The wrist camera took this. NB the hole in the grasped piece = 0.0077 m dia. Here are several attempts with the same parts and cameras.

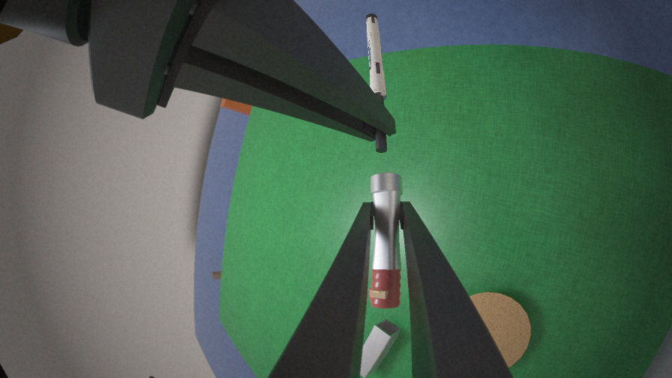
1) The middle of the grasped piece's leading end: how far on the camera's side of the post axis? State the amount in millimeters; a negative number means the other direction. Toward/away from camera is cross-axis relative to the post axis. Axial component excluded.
-1.8
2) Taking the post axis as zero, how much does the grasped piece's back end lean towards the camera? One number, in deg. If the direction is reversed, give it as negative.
-1
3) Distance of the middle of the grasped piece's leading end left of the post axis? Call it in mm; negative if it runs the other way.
-2.2
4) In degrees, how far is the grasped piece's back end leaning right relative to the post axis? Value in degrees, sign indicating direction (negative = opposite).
0
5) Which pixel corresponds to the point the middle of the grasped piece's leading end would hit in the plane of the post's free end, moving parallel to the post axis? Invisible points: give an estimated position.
(385, 151)
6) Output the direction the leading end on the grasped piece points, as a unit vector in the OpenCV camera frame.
[0.03, -0.96, 0.28]

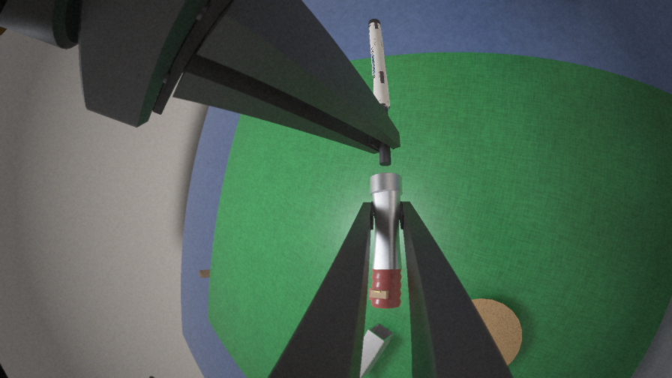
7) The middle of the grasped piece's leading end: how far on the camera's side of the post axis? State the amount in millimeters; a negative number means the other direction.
0.0
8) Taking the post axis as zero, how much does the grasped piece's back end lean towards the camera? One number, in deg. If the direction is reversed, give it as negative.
0
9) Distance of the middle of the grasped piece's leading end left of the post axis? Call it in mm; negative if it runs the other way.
0.0
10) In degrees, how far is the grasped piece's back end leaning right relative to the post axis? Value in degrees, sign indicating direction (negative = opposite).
0
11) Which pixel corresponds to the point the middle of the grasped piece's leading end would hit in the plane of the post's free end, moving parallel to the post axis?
(385, 164)
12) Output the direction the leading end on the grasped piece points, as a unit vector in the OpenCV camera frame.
[0.03, -0.96, 0.29]

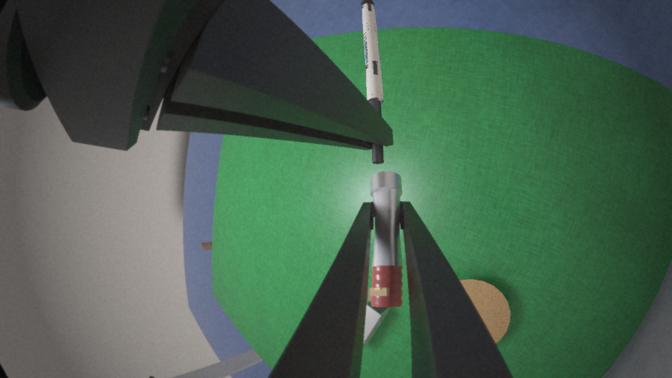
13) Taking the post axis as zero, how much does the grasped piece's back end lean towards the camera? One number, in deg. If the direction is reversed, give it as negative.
17
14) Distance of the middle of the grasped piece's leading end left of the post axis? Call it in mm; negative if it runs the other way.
-4.4
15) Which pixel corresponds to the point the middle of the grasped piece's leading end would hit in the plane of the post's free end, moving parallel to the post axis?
(385, 163)
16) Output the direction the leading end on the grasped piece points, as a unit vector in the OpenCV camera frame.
[0.05, -0.90, 0.42]

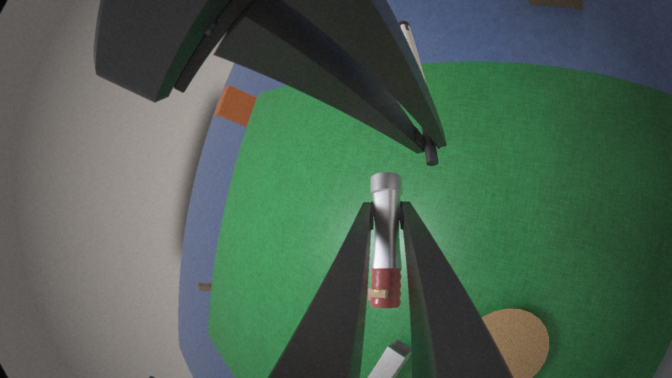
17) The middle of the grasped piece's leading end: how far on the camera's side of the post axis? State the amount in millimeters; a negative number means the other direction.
-7.1
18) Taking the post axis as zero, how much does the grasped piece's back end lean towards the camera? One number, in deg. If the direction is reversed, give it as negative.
-1
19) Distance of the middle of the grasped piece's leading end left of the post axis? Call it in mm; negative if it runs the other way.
28.0
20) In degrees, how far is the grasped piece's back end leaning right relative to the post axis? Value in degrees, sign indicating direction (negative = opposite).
-1
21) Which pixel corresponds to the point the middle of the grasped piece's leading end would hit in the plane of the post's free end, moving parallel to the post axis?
(385, 172)
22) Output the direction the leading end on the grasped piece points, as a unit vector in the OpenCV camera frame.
[0.04, -0.94, 0.34]

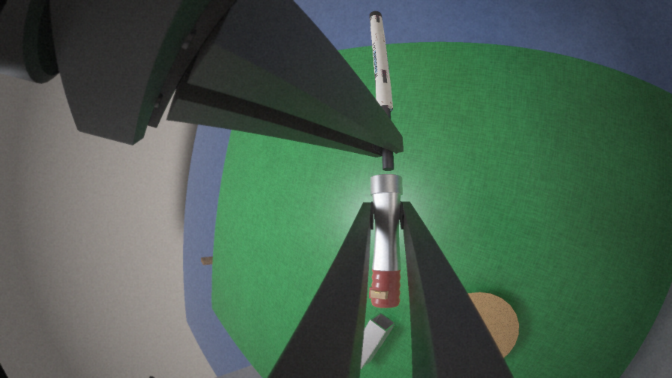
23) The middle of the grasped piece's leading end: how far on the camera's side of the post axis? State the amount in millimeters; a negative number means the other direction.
1.9
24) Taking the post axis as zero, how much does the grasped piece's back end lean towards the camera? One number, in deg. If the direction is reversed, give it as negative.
-1
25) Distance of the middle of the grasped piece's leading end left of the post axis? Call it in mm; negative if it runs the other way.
1.5
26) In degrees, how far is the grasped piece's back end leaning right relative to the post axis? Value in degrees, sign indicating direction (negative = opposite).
0
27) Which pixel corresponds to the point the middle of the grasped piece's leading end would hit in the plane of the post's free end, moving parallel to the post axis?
(385, 168)
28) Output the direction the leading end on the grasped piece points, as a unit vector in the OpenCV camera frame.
[0.01, -0.98, 0.19]

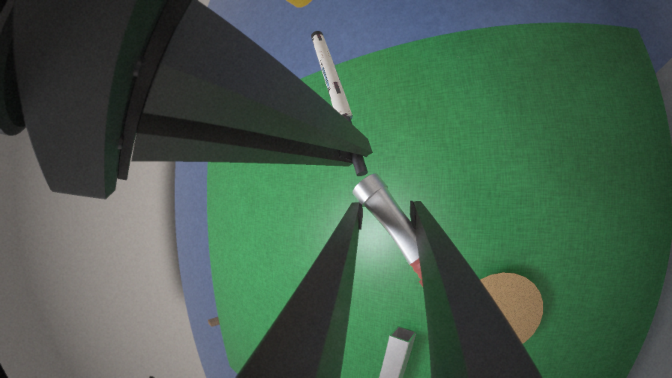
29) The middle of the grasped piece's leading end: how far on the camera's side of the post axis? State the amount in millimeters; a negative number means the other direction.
-2.6
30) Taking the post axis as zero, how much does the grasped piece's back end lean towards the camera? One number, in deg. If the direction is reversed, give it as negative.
0
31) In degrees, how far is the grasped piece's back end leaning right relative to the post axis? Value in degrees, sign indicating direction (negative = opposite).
21
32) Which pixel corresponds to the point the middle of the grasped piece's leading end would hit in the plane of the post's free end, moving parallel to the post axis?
(362, 175)
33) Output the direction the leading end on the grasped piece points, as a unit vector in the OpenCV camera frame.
[-0.56, -0.75, 0.35]
